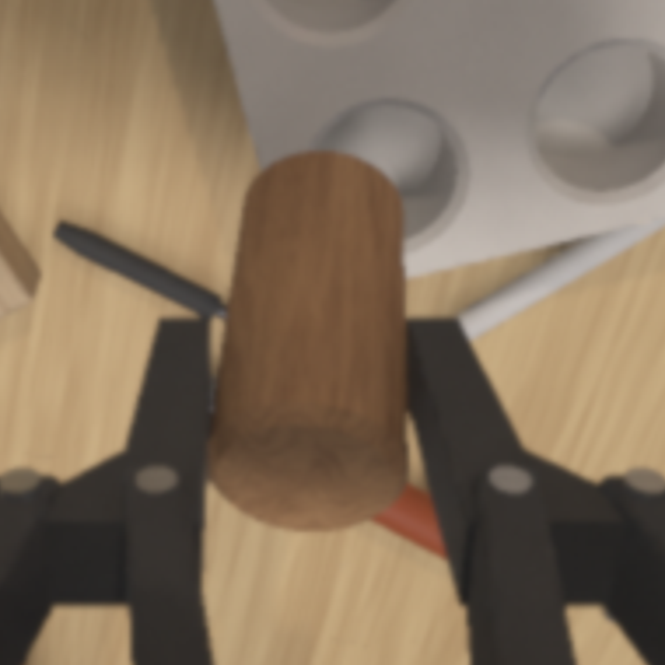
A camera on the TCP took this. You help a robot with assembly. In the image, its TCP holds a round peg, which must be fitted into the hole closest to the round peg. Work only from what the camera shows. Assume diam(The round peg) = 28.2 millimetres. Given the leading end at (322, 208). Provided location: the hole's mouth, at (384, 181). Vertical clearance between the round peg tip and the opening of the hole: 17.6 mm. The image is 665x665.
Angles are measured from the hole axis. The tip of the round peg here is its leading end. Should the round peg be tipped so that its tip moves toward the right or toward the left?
Its tip should move toward the left.

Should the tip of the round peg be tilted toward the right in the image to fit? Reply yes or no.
no

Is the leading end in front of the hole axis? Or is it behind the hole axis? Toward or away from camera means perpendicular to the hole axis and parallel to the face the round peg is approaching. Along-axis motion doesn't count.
in front

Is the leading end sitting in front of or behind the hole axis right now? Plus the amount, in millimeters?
5 mm in front

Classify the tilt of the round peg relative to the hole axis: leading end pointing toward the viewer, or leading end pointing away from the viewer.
toward
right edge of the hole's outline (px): (458, 161)
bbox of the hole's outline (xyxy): [309, 109, 459, 248]
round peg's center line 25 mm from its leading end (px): (316, 307)
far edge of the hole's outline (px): (400, 246)
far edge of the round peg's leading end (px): (340, 258)
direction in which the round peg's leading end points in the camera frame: [0.10, -0.67, 0.73]
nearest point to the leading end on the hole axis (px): (396, 217)
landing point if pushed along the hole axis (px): (316, 172)
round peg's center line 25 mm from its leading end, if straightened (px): (334, 270)
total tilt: 18°
